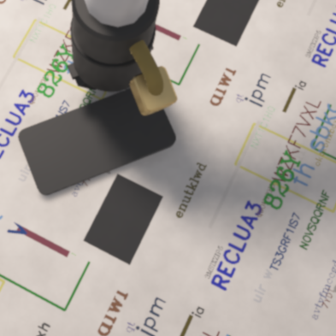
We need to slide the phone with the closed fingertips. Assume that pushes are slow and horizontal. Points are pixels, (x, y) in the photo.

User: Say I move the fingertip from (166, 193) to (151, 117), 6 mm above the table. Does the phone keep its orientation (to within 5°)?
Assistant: No.
